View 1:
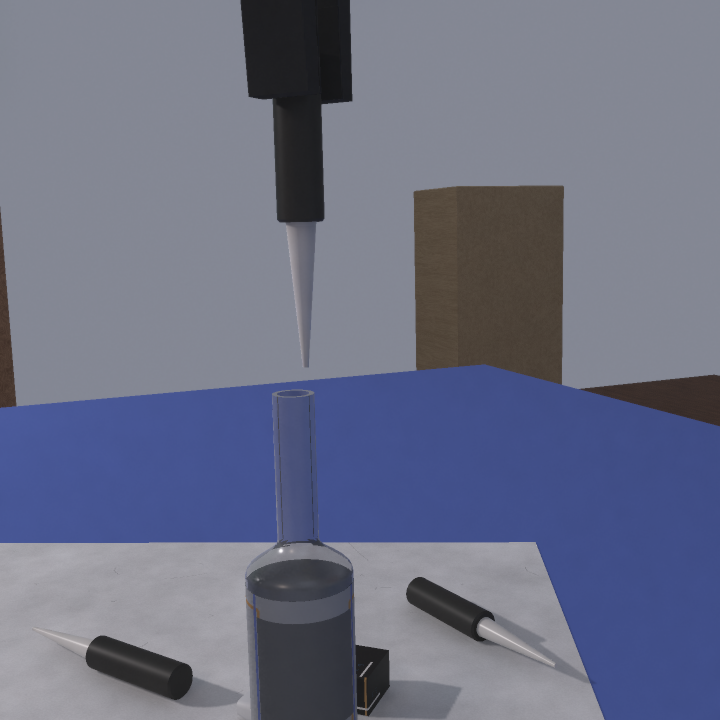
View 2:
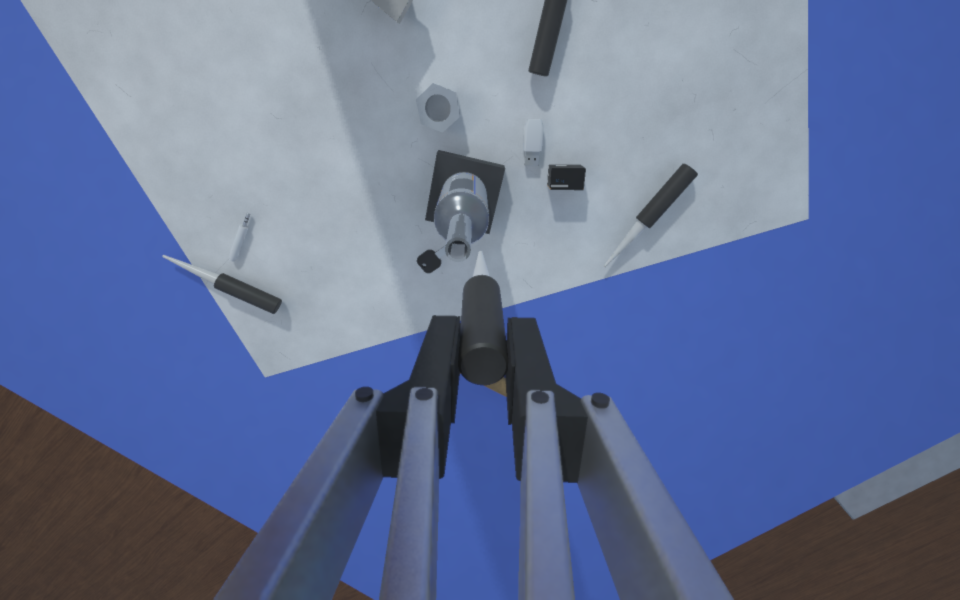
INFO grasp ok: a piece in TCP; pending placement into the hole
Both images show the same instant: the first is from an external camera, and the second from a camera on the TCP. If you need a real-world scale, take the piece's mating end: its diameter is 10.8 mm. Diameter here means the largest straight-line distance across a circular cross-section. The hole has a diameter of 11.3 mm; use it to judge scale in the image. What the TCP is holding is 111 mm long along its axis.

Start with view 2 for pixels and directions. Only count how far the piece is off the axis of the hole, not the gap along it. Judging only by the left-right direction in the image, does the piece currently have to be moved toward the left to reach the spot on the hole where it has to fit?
Yes

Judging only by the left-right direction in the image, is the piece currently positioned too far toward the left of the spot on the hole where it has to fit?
No

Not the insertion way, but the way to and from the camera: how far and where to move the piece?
1.5 mm farther from the camera
